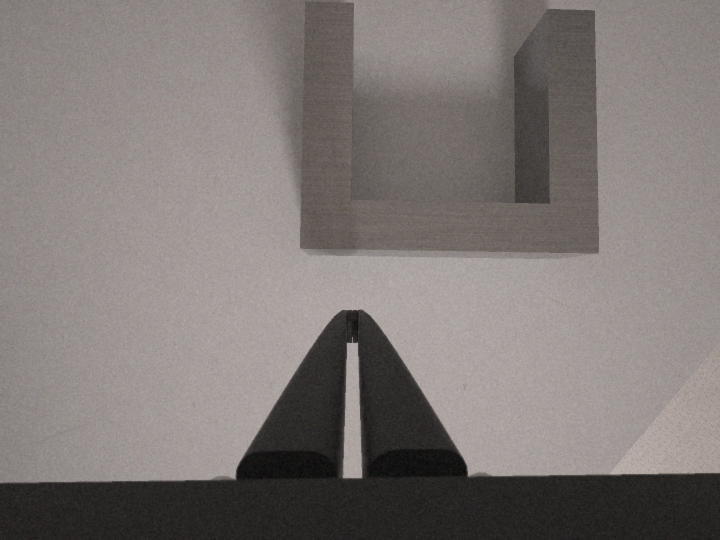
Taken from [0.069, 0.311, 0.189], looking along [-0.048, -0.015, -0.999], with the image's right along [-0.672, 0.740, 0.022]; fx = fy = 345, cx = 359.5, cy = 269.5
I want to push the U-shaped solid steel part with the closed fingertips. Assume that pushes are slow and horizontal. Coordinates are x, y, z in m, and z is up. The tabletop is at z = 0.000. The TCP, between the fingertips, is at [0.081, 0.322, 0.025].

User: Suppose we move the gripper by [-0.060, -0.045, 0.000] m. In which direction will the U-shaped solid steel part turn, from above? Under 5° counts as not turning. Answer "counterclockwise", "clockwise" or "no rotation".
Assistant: clockwise

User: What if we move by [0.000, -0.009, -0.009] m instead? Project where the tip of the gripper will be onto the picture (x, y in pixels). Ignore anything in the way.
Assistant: [338, 306]

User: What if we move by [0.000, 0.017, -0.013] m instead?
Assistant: [376, 340]

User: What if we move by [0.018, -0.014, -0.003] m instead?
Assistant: [306, 328]
